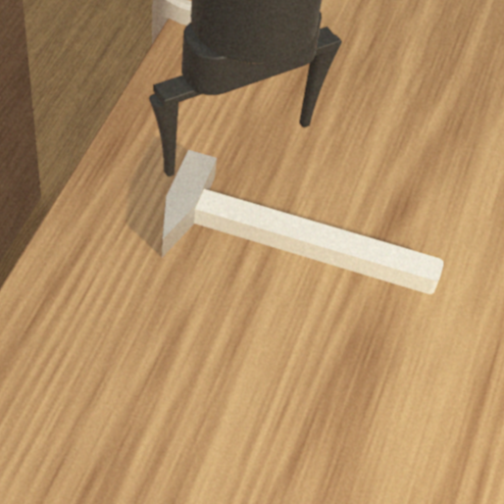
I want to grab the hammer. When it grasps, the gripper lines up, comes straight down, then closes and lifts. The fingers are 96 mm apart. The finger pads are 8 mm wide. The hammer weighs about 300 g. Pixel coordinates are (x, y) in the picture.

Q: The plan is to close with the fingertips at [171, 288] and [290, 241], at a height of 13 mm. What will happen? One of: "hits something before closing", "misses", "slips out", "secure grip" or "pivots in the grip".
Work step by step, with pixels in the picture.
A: Way in: a finger hits the hammer at [297, 239].
Answer: hits something before closing
